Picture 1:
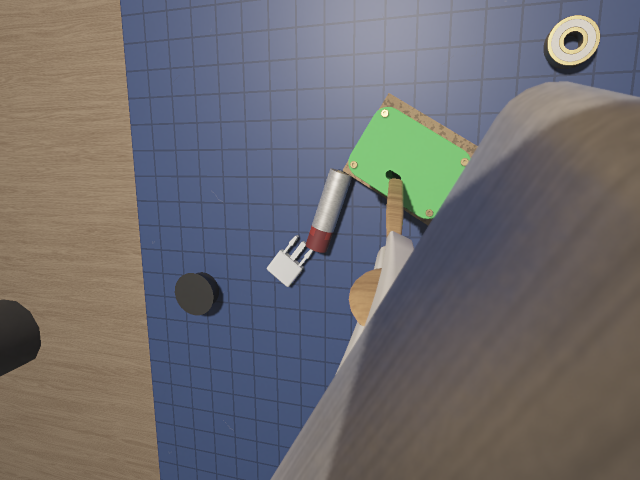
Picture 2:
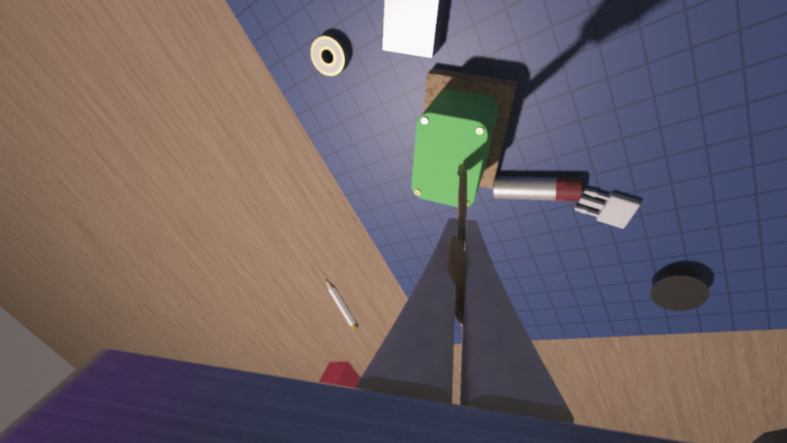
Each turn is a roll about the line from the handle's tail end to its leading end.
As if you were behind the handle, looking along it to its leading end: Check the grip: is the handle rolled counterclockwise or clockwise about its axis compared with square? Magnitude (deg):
counterclockwise, 19°
